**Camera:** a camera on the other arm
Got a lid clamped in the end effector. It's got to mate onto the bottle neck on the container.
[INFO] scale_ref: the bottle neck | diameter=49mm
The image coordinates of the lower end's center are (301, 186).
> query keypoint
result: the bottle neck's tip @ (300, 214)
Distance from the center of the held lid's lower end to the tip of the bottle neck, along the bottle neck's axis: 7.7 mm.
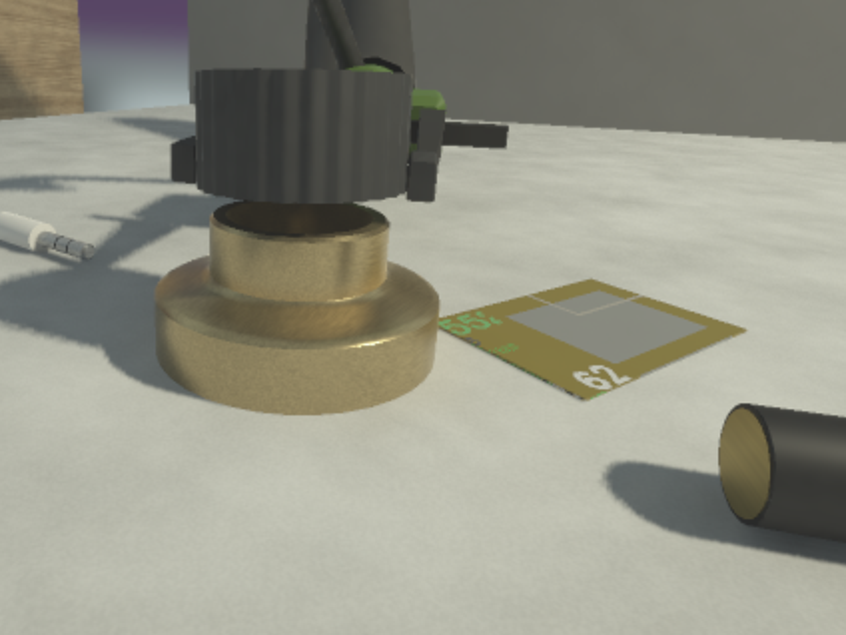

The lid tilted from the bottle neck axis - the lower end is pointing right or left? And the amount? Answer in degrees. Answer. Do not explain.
1° right
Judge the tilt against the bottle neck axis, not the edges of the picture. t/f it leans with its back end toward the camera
false
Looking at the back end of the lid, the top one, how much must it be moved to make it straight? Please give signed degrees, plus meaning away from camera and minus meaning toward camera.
-3°
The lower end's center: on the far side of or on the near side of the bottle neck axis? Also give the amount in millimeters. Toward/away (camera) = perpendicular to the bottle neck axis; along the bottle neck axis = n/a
Can't tell exactly from this view: somewhere between 6 mm to the near side and 4 mm to the far side. A closer look or another angle would help.
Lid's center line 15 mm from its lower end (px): (302, 130)
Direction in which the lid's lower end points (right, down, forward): [-0.02, 0.98, 0.21]
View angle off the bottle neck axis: 77°
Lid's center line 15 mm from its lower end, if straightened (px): (303, 130)
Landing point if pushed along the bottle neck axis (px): (300, 214)
